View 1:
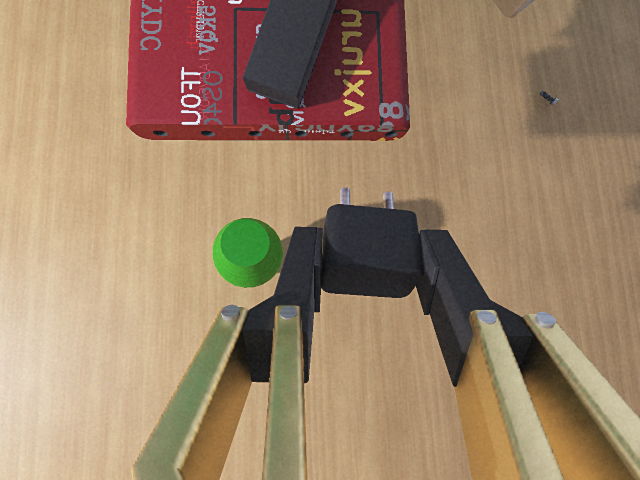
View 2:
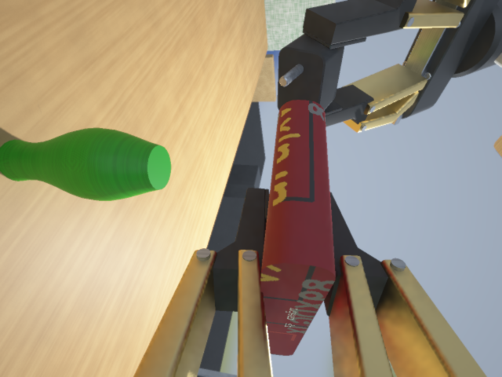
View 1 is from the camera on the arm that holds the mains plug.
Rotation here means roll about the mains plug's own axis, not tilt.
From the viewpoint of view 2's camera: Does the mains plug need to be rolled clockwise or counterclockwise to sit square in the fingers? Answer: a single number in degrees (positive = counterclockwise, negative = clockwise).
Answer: -6.6
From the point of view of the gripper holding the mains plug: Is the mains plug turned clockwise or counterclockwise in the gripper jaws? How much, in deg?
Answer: clockwise, 6.6°
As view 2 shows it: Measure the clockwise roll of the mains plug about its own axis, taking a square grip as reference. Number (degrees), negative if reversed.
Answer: -6.6
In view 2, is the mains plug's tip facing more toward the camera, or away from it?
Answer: toward
